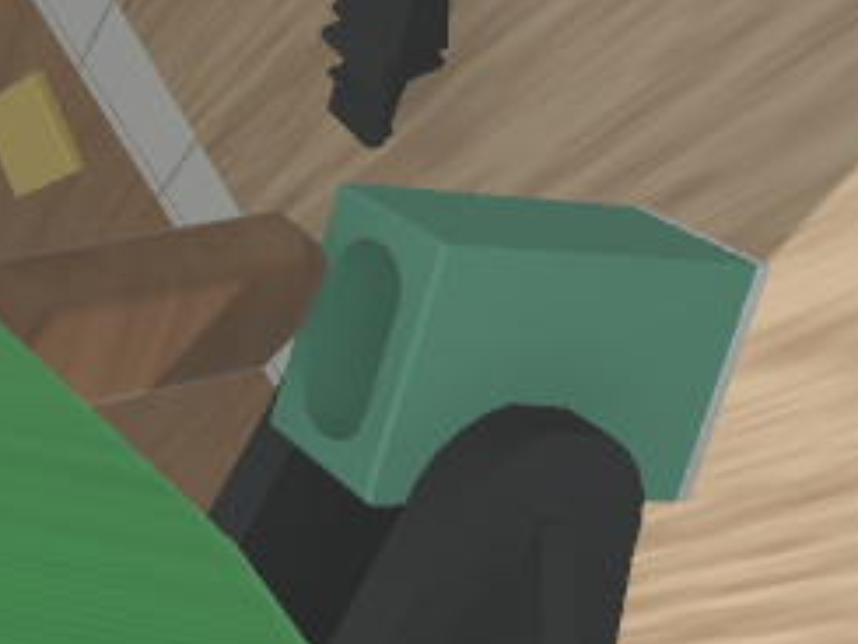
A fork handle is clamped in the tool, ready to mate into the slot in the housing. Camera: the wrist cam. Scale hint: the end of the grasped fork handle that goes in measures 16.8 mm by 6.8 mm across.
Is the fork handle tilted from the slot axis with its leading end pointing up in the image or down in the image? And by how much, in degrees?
12 deg up

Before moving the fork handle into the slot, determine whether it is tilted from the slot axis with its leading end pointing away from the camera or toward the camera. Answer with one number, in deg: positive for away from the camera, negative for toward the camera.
-5

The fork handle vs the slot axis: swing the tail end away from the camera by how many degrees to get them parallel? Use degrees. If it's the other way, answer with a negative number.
-5

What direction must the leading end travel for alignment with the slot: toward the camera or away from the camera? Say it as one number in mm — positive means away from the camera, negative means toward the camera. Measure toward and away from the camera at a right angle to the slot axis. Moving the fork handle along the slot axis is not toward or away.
-5
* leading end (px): [301, 283]
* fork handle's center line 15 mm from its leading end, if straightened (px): [159, 276]
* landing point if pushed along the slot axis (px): [312, 284]
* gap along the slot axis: 1 mm
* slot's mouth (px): [350, 339]

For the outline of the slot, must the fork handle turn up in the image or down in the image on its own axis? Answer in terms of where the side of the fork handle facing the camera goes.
up
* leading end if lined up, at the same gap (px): [339, 338]

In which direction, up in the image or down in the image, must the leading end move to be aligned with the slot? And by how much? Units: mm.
5 mm down
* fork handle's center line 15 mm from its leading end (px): [153, 313]
